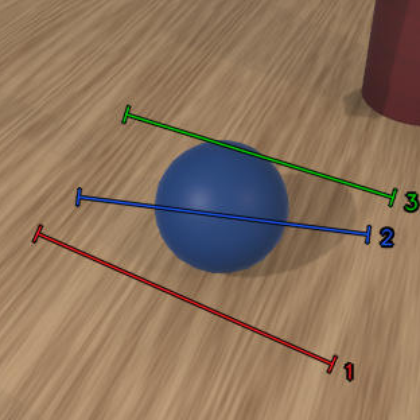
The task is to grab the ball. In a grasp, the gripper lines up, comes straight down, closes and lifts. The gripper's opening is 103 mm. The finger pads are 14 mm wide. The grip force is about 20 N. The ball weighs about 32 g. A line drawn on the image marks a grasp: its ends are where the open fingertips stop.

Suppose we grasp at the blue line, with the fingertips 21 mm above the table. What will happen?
It's held firmly, and lifts cleanly.
